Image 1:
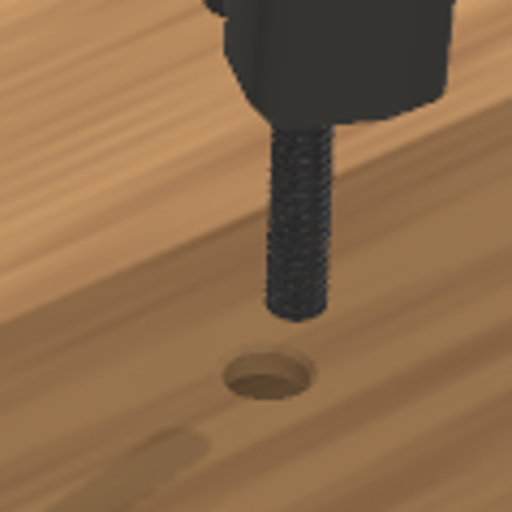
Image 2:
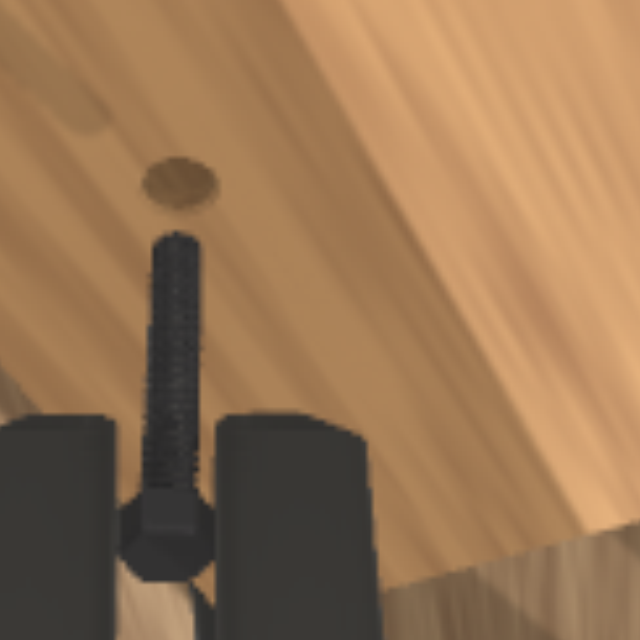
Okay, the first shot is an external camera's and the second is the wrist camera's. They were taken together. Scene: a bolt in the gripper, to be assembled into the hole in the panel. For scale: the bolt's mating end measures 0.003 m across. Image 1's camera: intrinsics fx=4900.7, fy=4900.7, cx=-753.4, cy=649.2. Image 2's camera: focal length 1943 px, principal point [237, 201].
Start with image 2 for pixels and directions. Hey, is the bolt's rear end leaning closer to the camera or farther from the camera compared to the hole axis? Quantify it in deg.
2 deg closer
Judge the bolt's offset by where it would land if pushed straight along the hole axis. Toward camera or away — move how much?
1.3 mm toward the camera.
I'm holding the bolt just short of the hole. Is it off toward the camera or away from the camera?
It's off away from the camera.
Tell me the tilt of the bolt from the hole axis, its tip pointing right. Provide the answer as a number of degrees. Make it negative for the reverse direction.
1
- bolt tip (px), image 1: [296, 305]
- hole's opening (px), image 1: [266, 371]
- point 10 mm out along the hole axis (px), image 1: [276, 196]
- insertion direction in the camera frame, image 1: [0.08, 0.79, 0.61]
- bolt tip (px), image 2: [177, 248]
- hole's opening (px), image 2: [178, 187]
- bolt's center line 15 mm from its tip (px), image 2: [169, 455]
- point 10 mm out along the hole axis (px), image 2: [176, 318]
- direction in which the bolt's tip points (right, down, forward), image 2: [0.00, -0.69, 0.72]
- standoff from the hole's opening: 3.6 mm
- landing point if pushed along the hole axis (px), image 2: [178, 203]
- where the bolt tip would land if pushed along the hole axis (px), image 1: [292, 368]
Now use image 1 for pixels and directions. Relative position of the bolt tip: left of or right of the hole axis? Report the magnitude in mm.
1.2 mm right
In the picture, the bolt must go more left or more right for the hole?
More left
